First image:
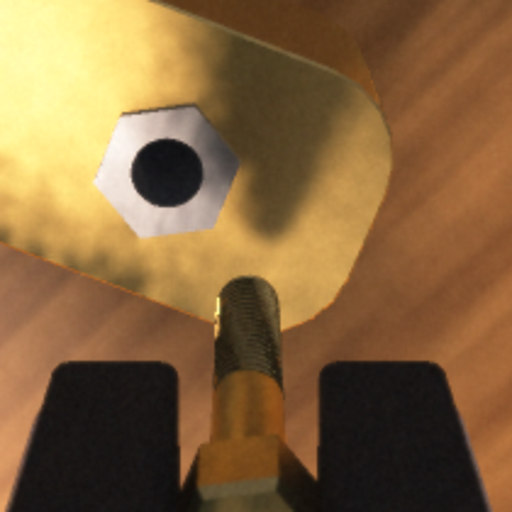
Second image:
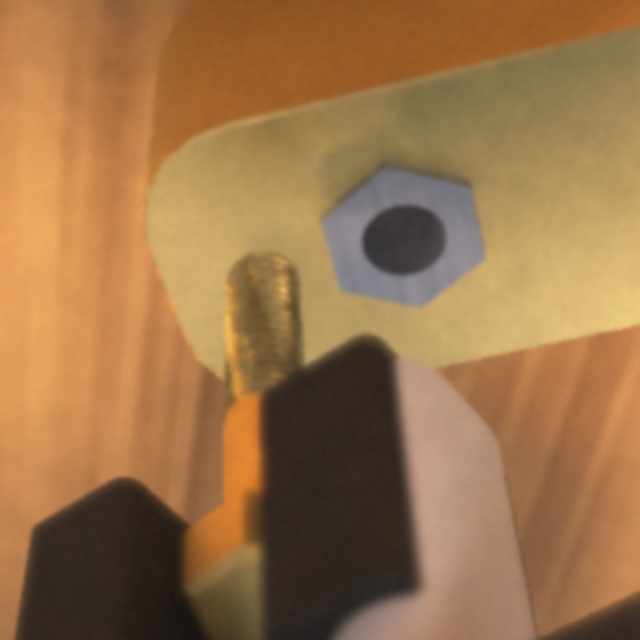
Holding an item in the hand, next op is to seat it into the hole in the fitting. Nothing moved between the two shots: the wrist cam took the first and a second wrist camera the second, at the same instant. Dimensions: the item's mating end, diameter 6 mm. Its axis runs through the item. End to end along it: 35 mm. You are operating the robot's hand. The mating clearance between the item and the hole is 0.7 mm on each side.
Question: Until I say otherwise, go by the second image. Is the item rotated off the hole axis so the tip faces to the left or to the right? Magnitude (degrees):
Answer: 0°

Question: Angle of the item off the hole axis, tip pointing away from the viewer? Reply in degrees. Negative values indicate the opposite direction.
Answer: 0

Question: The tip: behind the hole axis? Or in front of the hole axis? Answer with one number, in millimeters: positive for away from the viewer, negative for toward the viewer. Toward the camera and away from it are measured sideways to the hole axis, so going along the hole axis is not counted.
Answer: -3.7

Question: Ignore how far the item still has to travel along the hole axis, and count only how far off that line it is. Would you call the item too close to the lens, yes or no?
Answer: Yes
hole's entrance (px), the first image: (167,173)
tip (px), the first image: (248,302)
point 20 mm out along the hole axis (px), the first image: (150,257)
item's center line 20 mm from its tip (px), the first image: (248,421)
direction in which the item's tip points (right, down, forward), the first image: [0.00, -0.17, 0.99]
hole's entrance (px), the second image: (404,240)
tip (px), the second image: (263,280)
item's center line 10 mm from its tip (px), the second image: (264,357)
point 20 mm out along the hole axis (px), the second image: (425,388)
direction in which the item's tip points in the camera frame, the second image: [-0.04, -0.65, 0.76]
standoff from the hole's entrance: 9.2 mm
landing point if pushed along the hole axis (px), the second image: (262,216)
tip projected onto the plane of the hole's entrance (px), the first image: (248,260)

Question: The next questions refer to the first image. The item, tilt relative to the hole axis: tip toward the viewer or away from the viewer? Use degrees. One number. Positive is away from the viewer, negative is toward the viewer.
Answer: 0

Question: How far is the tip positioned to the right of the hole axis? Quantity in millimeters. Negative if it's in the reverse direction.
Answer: 9.1

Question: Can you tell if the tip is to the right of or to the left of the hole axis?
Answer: right

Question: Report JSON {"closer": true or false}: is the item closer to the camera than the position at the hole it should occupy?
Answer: {"closer": false}

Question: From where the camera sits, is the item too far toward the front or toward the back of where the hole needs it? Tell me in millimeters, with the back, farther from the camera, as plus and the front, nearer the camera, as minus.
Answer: +8.7 mm
